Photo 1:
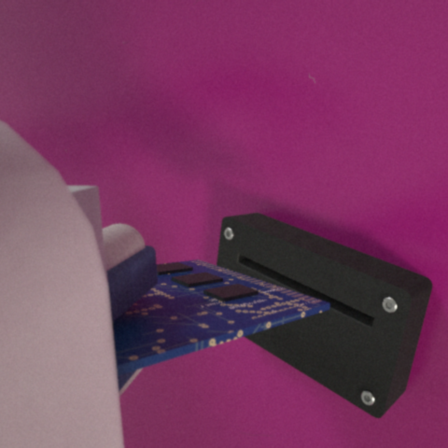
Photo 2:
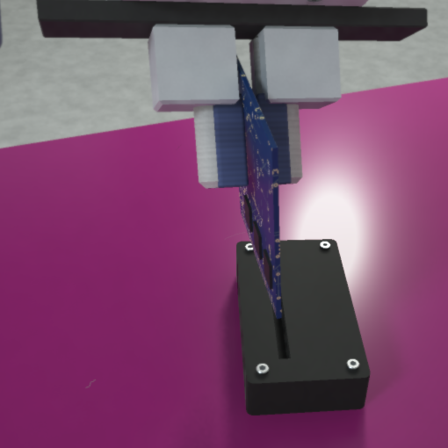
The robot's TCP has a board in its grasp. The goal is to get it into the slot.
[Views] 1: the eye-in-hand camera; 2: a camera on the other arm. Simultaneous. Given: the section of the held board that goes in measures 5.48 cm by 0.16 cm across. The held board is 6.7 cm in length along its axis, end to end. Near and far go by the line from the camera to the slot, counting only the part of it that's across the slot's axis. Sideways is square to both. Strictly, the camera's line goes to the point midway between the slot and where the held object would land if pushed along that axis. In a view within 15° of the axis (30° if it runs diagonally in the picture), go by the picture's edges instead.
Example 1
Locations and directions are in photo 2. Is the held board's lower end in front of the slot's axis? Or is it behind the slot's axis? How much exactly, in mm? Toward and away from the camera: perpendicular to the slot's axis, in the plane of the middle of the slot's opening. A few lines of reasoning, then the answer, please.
Photo 2: leading end at [259, 261], slot at [277, 302]
Photo 1: leading end at [254, 280], slot at [297, 287]
Let g be the gap along the axis, d the offset away from photo 2's camera, and s the offset to the right in photo 2
s ≈ -6.8 mm
In photo 2 it looks 13.8 mm out along the axis: 0.74 g + 0.67 d + 0.01 s = 13.8
In photo 1 it looks 10.7 mm out along the axis: 0.66 g - 0.54 d + 0.52 s = 10.7
Solving: g = 20.2 mm, d = -1.6 mm
Answer: In front, 1.6 mm
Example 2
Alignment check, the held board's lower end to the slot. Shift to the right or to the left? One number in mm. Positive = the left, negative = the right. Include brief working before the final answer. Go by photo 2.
Leading end at [259, 261], slot at [277, 302]
Gap along the axis ≈ 20.3 mm
Pushed straight in, it lands at [258, 304]
Its miss has a component of 18.5 px to the left
Scale that way ≈ 2.71 px/mm
Offset = 18.5 / 2.71 = 6.8 mm
Answer: -6.8
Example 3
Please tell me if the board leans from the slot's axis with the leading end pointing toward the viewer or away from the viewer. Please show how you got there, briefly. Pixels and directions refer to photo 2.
If it were straight, the board would be seen about 51° from end-on
It's seen about 46° from end-on
Its rear end leans 51 - 46 = 5° toward the viewer, so its leading end points away from the viewer
Answer: Away
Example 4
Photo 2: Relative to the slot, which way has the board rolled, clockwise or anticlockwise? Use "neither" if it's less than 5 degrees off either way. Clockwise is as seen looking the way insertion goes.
Anticlockwise
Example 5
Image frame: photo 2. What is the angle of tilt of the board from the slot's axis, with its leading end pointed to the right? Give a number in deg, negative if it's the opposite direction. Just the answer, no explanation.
3
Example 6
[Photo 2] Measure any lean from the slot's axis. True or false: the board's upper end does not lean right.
true
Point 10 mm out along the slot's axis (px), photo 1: [277, 295]
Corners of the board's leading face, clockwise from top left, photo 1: [200, 259], [328, 302], [327, 308], [199, 264]
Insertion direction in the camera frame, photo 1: [0.57, -0.10, 0.82]
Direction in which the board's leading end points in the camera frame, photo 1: [0.63, -0.01, 0.78]
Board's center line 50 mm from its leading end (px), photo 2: [253, 141]
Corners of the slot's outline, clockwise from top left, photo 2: [266, 255], [274, 255], [289, 357], [279, 358]
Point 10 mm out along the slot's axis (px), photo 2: [278, 281]
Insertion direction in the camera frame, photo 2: [-0.06, 0.77, 0.64]
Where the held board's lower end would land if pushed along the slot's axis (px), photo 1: [298, 266]
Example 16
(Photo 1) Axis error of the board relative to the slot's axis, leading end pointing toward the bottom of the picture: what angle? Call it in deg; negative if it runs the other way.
6
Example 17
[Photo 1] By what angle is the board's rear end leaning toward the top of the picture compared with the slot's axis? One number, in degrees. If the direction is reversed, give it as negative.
6
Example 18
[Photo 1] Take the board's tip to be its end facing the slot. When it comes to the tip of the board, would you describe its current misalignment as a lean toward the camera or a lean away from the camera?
Toward
